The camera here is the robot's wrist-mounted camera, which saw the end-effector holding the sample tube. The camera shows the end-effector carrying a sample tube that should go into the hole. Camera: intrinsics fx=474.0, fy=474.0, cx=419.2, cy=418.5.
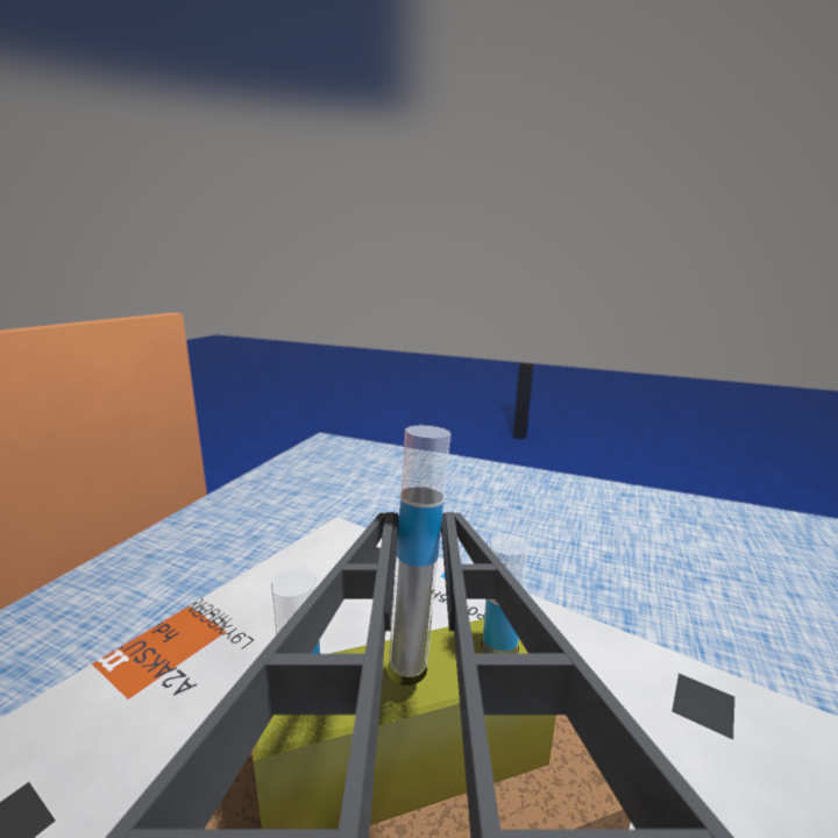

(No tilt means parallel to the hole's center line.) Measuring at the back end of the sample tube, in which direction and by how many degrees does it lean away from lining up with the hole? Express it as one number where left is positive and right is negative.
-4°
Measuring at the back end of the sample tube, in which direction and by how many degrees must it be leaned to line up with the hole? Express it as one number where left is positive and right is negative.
+4°
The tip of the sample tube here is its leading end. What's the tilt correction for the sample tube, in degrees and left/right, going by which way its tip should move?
4° right
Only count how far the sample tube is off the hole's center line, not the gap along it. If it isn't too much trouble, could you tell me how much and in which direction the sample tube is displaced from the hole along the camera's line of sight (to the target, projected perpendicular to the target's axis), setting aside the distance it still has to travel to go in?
6.1 mm toward the camera
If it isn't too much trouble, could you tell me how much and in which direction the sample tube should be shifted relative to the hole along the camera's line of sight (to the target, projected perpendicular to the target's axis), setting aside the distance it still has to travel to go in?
6.1 mm away from the camera
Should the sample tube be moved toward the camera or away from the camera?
away from the camera
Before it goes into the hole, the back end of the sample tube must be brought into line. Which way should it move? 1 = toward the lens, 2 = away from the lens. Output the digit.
1
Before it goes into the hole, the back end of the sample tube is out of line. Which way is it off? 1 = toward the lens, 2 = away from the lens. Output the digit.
2
